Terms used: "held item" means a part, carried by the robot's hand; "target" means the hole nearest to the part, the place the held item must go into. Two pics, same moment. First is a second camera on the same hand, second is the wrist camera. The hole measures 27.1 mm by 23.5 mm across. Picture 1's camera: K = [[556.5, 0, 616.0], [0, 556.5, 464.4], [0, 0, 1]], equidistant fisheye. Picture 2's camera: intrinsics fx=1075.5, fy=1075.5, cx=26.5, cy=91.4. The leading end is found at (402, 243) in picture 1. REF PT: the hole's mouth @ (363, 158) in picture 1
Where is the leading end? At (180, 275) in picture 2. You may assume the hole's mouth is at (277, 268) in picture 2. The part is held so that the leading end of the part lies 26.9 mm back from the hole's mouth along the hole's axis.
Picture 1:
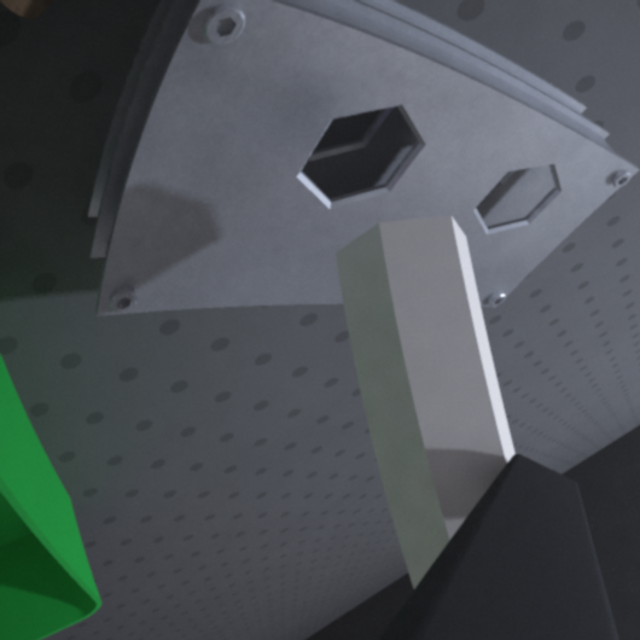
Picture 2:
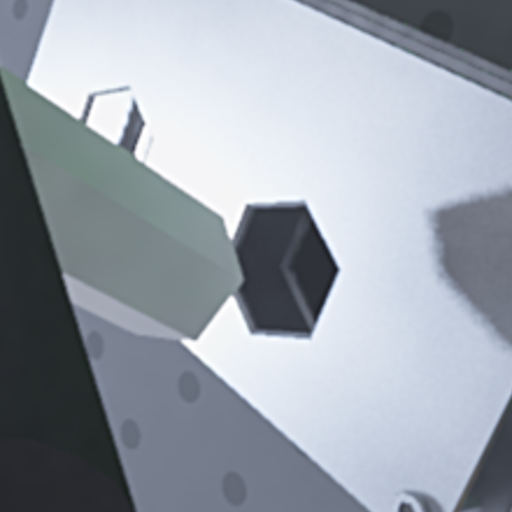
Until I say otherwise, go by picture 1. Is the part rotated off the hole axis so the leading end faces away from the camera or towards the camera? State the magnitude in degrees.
Towards, 14°
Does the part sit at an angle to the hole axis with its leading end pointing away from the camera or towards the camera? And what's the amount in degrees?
Towards, 14°
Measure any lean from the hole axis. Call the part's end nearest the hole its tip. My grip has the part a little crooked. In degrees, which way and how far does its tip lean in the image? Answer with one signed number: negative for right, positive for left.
-17°
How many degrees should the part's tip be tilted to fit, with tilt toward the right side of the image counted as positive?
-17°
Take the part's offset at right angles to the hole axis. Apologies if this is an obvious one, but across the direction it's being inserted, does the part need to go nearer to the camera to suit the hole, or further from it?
further
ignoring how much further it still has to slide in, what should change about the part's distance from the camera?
make it farther
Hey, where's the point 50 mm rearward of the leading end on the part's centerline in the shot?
(461, 508)
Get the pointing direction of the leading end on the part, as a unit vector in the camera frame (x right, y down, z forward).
[-0.23, -0.97, -0.11]
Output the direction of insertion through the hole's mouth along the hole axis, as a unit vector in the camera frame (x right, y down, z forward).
[-0.53, -0.85, 0.09]
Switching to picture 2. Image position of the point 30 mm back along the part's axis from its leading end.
(73, 213)
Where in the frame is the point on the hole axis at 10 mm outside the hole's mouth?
(240, 269)
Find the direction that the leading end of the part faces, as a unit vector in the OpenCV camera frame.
[0.64, 0.43, 0.64]
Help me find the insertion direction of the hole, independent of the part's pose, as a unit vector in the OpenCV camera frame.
[0.80, 0.09, 0.59]
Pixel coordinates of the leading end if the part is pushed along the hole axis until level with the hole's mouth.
(283, 273)
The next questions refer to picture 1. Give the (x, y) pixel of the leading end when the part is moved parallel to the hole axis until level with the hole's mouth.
(356, 157)
